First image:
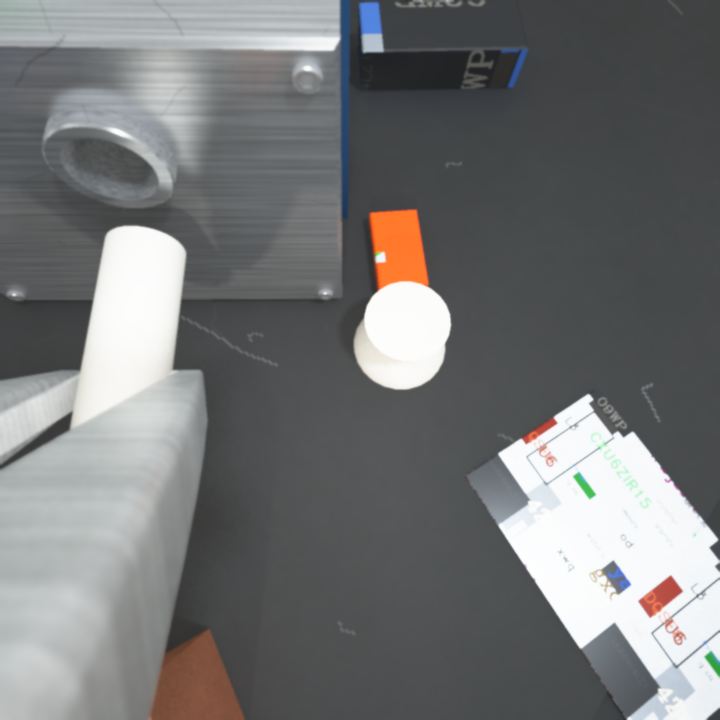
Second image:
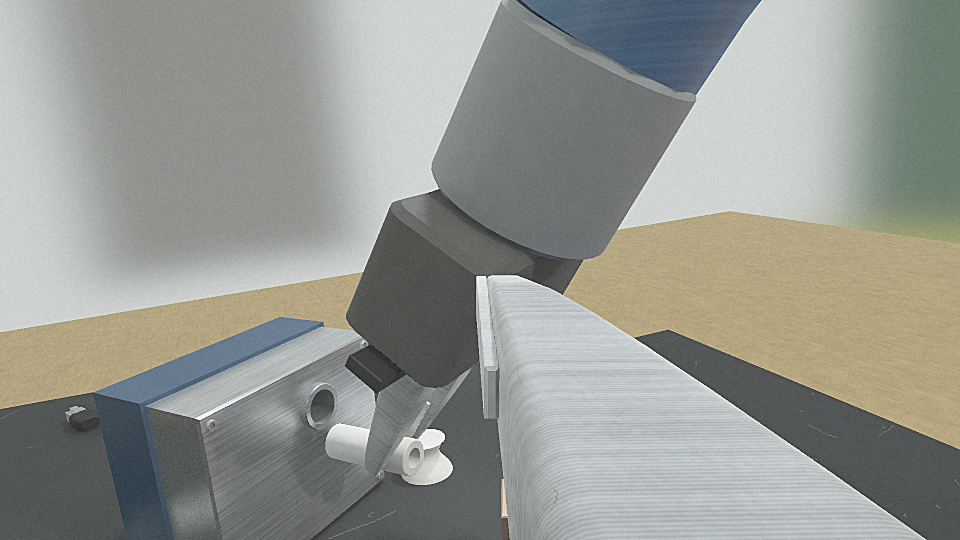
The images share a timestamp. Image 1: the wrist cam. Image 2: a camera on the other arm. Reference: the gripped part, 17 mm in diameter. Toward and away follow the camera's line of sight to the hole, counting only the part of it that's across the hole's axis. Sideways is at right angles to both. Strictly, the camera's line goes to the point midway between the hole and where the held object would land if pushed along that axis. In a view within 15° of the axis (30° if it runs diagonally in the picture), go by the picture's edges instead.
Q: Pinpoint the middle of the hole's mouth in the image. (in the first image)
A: [111, 172]
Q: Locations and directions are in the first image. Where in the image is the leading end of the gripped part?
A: [146, 248]
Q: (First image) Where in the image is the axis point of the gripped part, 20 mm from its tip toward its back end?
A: [134, 328]
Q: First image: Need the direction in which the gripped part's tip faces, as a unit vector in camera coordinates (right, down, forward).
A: [-0.01, -0.95, 0.32]
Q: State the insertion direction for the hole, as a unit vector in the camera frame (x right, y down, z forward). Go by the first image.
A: [-0.02, -0.95, 0.31]
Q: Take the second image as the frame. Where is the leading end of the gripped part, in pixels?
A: [337, 440]
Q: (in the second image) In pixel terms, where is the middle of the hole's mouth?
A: [322, 406]
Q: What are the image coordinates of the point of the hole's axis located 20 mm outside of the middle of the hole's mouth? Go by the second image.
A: [353, 412]
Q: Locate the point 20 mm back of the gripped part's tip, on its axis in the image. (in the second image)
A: [368, 447]
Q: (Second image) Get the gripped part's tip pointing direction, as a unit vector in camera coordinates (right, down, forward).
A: [-0.87, -0.04, 0.50]
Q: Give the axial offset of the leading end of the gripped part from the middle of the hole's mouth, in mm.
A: 6.1
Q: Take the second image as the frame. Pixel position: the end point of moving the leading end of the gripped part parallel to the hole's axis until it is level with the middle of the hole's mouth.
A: [328, 438]
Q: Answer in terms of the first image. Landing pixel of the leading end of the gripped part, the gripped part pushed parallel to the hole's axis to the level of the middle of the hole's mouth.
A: [150, 225]
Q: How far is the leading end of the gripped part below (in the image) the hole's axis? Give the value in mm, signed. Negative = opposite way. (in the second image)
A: 14.7
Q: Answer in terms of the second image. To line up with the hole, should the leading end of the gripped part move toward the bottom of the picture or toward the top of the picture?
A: up
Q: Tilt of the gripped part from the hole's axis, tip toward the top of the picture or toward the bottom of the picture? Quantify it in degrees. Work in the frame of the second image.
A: 0°
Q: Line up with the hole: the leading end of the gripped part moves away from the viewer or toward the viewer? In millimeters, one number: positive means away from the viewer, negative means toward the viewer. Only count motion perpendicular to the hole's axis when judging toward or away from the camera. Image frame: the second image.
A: -10.1
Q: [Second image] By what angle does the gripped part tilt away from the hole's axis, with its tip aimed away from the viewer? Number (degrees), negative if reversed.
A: 1
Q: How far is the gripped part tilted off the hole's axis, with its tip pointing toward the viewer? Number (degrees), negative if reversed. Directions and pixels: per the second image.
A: -1
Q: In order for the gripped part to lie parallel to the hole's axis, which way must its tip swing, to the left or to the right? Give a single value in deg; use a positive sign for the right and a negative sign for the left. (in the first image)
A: 0
